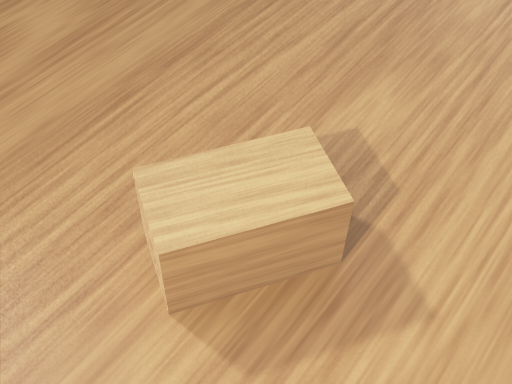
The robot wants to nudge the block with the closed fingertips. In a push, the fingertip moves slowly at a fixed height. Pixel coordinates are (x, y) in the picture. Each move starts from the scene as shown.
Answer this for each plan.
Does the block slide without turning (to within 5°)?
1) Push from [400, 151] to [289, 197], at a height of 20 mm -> Yes.
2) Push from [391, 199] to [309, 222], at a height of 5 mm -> Yes.
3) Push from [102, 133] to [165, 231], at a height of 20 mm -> No.
